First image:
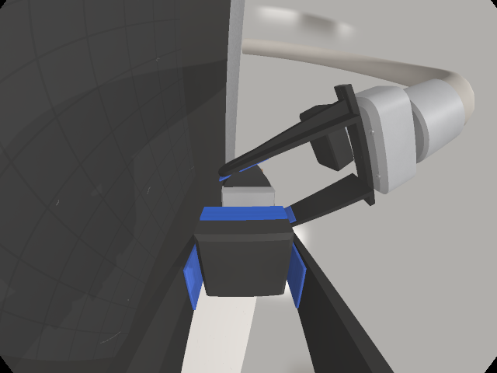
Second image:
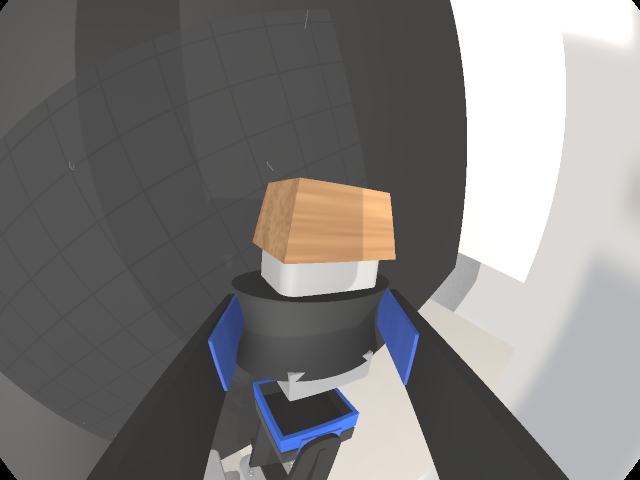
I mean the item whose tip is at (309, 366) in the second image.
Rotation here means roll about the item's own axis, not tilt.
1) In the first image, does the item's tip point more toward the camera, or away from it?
toward

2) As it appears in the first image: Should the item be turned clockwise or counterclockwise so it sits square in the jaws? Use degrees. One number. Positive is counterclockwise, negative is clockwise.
+27
